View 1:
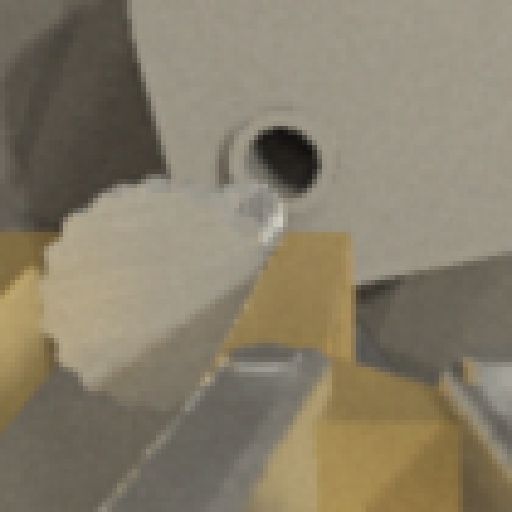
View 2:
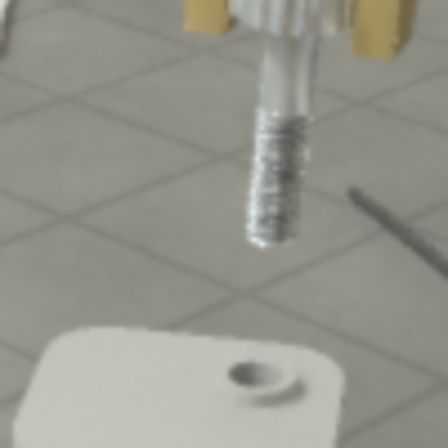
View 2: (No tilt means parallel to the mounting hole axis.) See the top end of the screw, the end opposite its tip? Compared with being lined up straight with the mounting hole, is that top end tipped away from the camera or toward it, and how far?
Toward the camera, 4 degrees.

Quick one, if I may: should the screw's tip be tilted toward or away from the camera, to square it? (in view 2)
Toward
